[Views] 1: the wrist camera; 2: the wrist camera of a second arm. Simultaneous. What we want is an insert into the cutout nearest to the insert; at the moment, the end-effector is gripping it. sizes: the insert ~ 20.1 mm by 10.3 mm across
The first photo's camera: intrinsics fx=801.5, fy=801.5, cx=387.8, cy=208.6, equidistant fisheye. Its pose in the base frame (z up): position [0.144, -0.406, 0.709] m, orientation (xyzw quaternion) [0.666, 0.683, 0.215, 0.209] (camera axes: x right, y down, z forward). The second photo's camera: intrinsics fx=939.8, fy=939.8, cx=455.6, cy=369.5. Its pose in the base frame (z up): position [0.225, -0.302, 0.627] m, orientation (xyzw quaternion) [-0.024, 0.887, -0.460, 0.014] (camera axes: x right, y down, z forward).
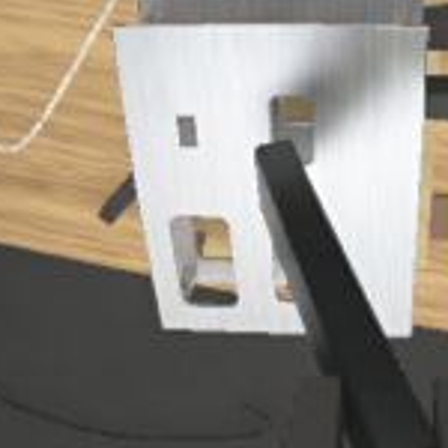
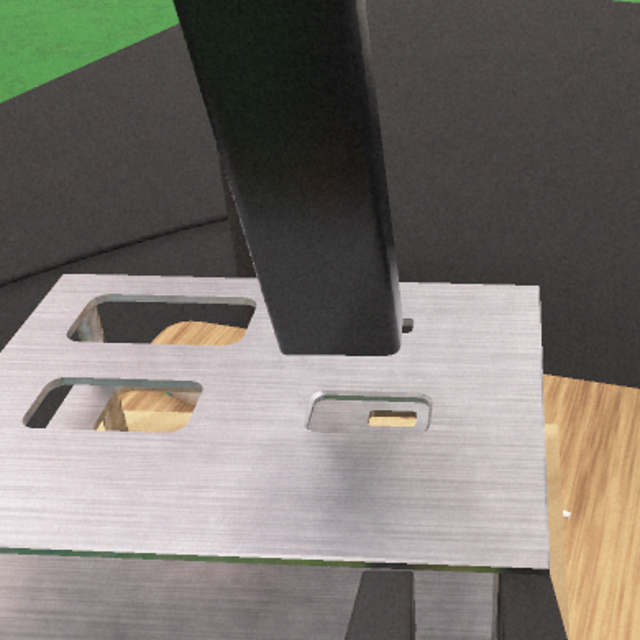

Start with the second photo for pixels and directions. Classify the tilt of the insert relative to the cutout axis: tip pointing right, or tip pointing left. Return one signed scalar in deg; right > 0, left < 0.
4.1

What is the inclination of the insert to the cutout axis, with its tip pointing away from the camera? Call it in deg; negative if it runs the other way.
18.8

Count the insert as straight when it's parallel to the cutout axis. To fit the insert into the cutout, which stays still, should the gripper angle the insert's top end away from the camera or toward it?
Angle the top end 18.8 degrees away from the camera.

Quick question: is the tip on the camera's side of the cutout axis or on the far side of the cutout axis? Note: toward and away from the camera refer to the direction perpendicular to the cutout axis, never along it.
far side

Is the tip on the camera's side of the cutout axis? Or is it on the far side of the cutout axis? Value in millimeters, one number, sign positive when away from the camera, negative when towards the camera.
3.2

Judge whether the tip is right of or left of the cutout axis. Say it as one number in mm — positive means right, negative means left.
-3.5

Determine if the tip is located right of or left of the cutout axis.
left

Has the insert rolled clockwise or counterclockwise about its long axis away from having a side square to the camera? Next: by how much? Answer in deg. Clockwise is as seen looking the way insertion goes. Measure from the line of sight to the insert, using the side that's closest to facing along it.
clockwise, 14.6 degrees

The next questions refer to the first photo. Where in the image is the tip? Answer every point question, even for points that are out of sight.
(276,176)

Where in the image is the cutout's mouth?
(291,132)

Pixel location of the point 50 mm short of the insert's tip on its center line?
(331,307)

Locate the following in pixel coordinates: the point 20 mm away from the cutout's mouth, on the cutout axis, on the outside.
(283,173)

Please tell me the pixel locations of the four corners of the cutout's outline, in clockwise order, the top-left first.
(269,97), (310,98), (312,166), (273,165)

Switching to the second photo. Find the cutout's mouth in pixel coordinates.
(368,411)

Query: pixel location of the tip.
(341,330)

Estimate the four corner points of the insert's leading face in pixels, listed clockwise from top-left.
(285,306), (403,306), (400,355), (277,355)

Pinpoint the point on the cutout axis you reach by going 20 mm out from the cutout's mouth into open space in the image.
(362,312)

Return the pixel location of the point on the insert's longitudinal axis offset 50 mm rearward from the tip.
(288,78)

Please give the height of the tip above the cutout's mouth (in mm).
14.9 mm

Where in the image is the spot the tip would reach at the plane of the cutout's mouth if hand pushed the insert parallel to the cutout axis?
(347,402)

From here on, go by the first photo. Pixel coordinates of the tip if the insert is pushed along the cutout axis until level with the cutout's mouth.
(282,145)

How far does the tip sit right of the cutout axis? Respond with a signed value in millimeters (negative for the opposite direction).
-1.5

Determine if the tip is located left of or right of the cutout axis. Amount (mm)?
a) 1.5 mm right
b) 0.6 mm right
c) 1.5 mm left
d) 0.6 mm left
c

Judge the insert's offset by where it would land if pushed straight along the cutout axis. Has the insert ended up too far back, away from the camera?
Yes

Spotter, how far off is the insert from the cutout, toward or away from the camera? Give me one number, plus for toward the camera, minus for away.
-4.5 mm
